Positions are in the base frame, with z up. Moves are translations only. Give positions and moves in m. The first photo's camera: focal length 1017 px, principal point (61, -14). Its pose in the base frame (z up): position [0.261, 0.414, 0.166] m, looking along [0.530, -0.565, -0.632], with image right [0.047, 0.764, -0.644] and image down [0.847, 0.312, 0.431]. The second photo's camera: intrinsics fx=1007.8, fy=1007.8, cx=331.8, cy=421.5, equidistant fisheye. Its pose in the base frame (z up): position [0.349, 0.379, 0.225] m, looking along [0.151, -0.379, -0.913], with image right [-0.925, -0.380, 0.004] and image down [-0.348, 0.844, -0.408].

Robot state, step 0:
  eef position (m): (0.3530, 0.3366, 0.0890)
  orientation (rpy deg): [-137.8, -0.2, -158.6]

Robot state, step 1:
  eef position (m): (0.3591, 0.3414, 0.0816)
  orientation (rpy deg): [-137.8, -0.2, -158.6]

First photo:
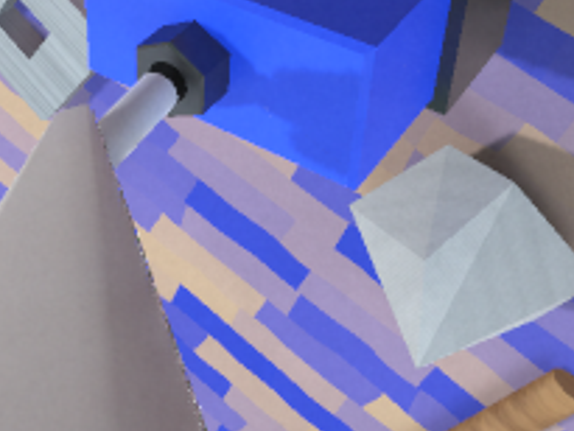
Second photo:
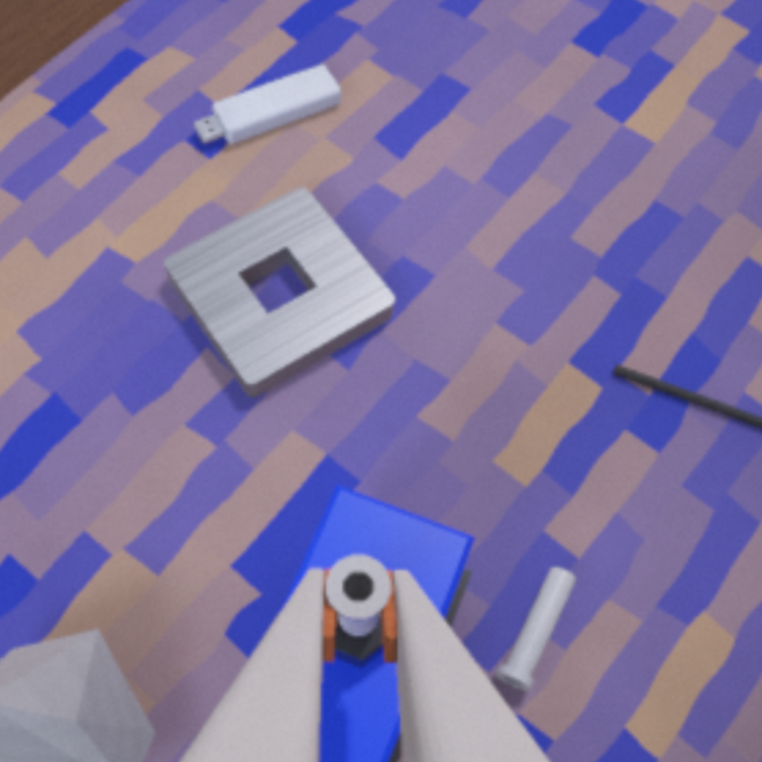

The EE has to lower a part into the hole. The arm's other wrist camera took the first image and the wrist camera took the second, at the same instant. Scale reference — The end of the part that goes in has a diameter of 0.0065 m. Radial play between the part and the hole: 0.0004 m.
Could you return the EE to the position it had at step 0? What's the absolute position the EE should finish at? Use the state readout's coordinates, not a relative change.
(0.3530, 0.3366, 0.0890)
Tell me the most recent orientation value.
[-137.8, -0.2, -158.6]
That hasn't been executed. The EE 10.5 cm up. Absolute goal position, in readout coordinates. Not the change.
(0.3591, 0.3414, 0.1866)
